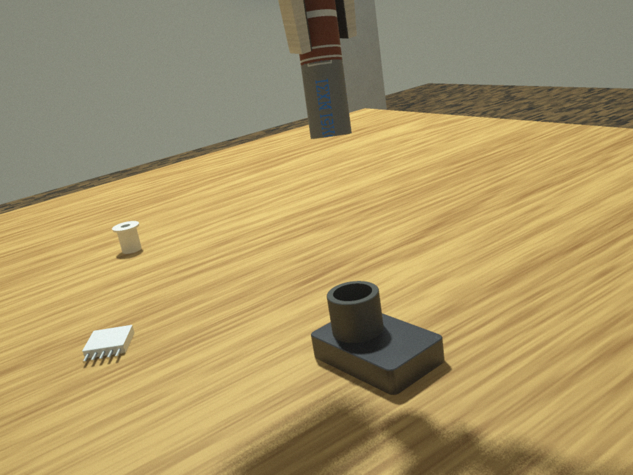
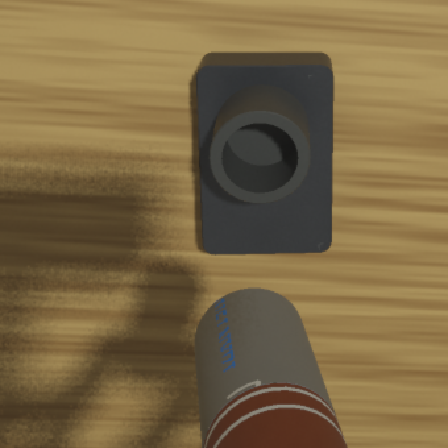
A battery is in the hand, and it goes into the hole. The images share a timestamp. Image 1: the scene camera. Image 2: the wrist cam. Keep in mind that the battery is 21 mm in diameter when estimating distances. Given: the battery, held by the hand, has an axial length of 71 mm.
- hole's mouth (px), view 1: (352, 292)
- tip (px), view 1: (331, 136)
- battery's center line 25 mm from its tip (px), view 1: (324, 86)
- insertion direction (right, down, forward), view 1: [0.15, 0.93, 0.35]
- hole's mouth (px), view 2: (260, 158)
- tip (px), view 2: (249, 339)
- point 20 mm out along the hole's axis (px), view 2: (257, 188)
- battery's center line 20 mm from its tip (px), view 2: (261, 392)
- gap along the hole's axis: 87.4 mm
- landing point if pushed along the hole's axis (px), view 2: (263, 158)
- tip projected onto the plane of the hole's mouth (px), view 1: (353, 291)

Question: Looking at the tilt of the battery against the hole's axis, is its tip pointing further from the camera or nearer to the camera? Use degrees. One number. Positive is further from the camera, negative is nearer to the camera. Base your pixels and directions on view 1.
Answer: -12

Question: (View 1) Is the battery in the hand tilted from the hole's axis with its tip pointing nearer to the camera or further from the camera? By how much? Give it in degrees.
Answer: 12 degrees nearer
